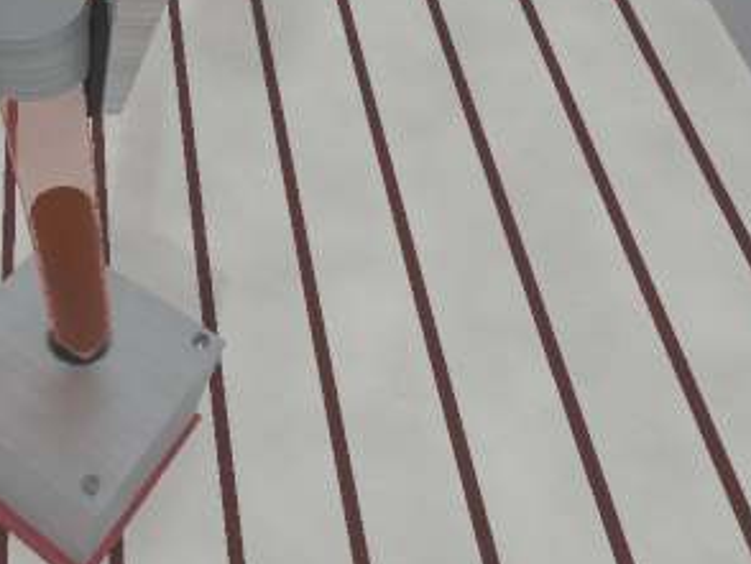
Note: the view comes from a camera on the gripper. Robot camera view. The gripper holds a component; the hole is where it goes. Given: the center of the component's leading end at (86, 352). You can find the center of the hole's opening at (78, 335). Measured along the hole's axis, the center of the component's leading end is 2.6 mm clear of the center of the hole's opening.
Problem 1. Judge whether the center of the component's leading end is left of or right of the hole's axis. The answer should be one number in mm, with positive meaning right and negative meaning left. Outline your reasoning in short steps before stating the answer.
Tip at (86, 352), hole at (78, 335)
Gap along the axis ≈ 2.6 mm
Pushed straight in, it lands at (85, 356)
Its miss has a component of 9.0 px right
Scale that way ≈ 3.52 px/mm
Offset = 9.0 / 3.52 = 2.6 mm
Answer: 2.6
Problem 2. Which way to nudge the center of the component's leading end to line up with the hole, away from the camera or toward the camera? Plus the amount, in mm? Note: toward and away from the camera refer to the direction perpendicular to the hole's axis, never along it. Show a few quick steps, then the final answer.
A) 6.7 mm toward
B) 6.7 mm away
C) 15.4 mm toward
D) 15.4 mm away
Tip at (86, 352), hole at (78, 335)
Gap along the axis ≈ 2.6 mm
Pushed straight in, it lands at (85, 356)
Its miss has a component of 20.7 px toward the camera
Scale that way ≈ 3.09 px/mm
Offset = 20.7 / 3.09 = 6.7 mm
Answer: B
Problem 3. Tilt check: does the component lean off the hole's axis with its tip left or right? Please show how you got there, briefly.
Tip at (86, 352)
50 mm back along its center line: (67, 242)
If it were straight, that would be at (99, 245)
The difference has a component of 32.3 px left
At about 4.48 px/mm, that's 32.3 / 4.48 = 7.2 mm
Its tail end leans asin(7.2 / 50) = 8° that way, so its tip points right
Answer: Right
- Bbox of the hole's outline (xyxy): [48, 309, 109, 362]
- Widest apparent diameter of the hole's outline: 61 px
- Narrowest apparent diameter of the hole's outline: 53 px
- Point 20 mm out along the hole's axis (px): (82, 297)
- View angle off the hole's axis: 30°
